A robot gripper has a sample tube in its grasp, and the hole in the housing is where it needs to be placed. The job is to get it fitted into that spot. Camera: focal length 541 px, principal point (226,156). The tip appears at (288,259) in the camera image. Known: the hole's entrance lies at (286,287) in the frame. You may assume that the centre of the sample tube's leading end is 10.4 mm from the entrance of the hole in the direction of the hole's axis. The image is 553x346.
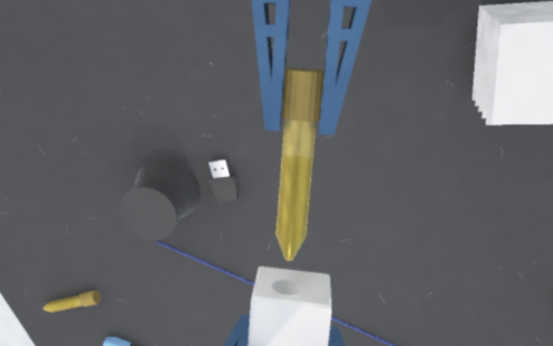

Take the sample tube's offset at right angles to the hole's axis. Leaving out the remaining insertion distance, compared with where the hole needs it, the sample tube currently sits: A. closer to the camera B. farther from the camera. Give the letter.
A
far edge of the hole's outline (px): (287,280)
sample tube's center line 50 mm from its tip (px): (303,90)
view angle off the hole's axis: 62°
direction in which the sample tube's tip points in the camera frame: [-0.05, 0.96, 0.26]
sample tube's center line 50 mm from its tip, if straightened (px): (303,90)
